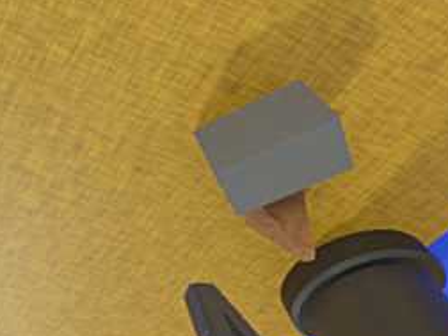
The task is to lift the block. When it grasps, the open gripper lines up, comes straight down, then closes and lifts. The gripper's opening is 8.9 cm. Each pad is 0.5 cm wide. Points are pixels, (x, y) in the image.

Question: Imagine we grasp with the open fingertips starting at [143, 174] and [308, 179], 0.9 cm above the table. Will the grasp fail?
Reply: Yes.
